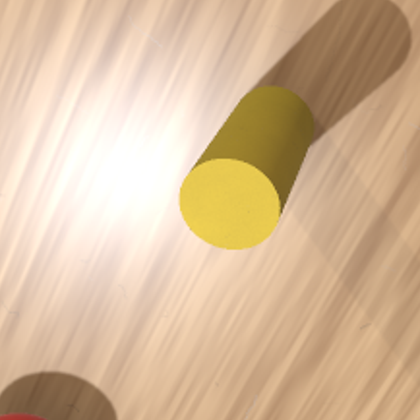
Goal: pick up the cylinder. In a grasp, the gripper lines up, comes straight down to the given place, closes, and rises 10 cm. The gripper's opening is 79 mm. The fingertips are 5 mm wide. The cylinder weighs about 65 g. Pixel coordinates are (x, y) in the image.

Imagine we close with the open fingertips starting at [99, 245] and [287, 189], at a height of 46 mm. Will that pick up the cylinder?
No
